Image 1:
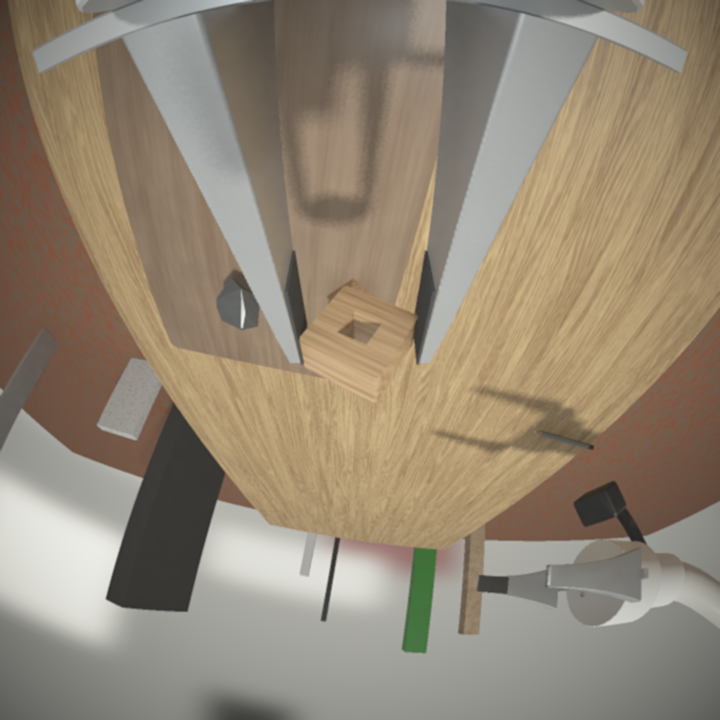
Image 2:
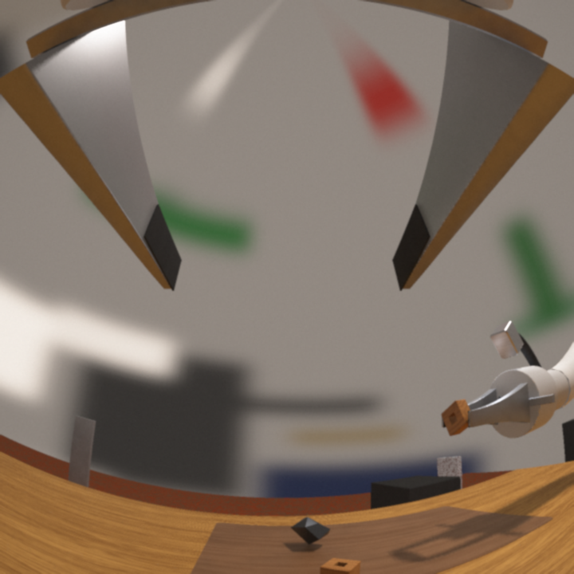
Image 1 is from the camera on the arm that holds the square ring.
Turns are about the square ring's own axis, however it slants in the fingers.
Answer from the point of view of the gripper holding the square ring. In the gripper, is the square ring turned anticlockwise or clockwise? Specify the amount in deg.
clockwise, 29.9°
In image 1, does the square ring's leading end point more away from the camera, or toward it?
away
